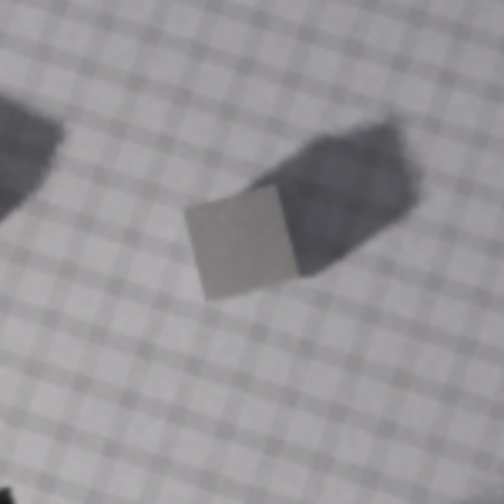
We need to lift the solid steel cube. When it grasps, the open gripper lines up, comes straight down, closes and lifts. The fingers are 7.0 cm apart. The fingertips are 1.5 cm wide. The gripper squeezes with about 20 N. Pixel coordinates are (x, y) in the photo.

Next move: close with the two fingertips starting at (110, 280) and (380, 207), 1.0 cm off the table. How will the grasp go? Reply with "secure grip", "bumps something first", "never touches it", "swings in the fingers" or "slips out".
secure grip
